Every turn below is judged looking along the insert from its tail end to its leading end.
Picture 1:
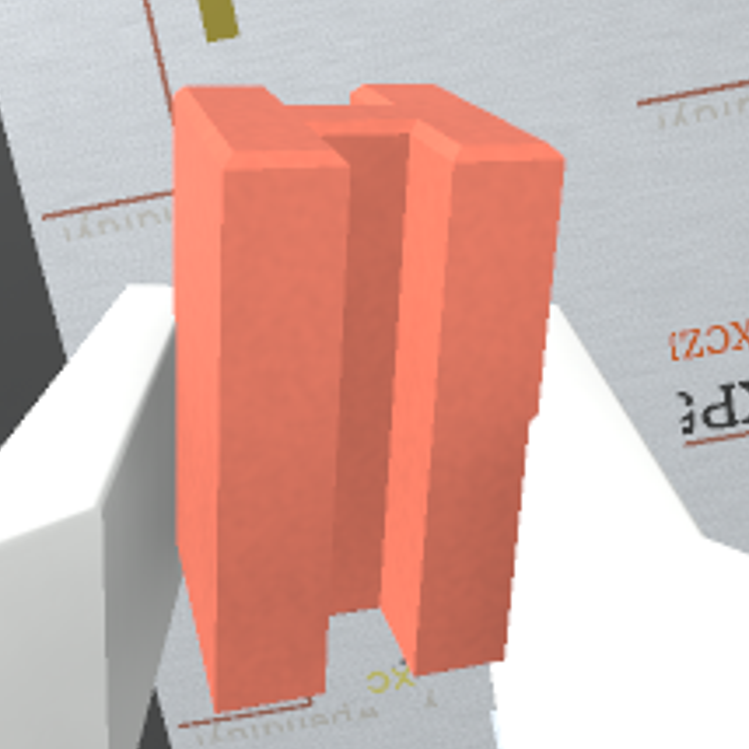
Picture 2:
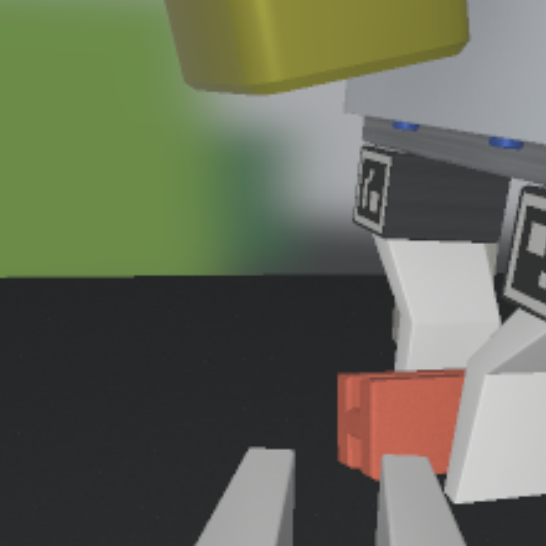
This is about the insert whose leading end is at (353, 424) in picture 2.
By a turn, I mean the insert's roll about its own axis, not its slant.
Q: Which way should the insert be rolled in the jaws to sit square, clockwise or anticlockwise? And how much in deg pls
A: Anticlockwise, 17°
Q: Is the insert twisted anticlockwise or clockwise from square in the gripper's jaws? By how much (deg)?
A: Clockwise, 17°
